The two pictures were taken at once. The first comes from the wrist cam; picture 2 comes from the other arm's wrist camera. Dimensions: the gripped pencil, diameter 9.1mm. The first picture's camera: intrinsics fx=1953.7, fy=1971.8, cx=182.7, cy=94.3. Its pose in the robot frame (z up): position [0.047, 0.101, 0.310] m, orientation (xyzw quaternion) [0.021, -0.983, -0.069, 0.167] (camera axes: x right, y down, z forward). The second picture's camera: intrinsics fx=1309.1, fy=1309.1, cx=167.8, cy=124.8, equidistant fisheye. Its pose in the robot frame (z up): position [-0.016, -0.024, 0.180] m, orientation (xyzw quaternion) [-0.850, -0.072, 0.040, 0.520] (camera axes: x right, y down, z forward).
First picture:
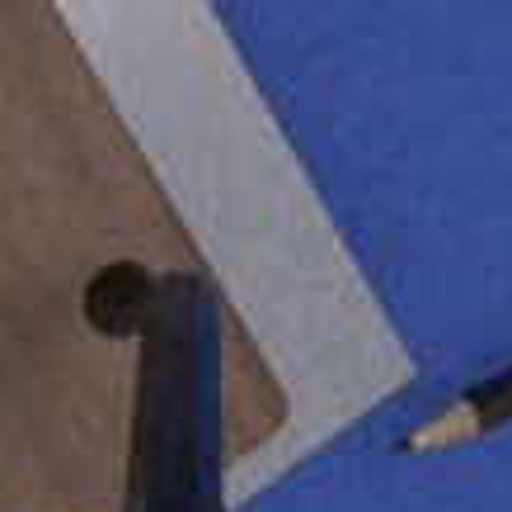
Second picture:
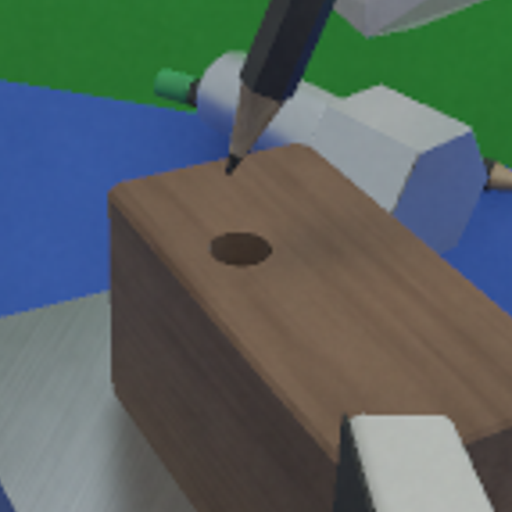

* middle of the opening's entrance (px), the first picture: (121, 300)
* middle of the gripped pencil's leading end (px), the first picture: (182, 267)
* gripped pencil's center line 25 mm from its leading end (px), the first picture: (180, 329)
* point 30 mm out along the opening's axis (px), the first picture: (193, 359)
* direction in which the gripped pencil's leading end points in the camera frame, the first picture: [0.01, -0.20, 0.98]
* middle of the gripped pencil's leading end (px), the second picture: (228, 173)
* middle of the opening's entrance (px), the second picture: (239, 248)
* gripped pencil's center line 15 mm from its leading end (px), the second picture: (263, 92)
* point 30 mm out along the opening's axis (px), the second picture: (246, 89)
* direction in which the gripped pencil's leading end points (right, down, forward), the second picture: [-0.34, 0.84, 0.42]
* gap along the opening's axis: 19.6 mm
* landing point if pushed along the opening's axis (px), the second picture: (224, 277)
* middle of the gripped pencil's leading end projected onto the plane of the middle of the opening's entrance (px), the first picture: (135, 234)
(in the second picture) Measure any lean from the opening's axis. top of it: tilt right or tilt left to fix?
left
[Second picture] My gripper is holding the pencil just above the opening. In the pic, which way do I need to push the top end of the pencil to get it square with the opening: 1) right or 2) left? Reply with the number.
2
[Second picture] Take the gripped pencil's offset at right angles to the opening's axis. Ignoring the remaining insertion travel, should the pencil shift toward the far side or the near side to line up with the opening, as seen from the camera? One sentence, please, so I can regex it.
It should shift toward the far side.
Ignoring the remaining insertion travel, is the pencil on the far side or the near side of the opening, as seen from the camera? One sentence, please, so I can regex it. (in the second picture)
It is on the near side.
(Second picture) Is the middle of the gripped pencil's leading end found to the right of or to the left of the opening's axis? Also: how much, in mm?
2.4 mm left
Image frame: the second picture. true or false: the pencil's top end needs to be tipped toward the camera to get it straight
true
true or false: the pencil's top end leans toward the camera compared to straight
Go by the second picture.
false
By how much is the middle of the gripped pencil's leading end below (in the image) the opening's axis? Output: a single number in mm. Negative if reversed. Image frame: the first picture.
-9.0
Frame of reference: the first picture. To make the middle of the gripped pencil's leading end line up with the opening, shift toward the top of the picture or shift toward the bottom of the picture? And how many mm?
9.0 mm down
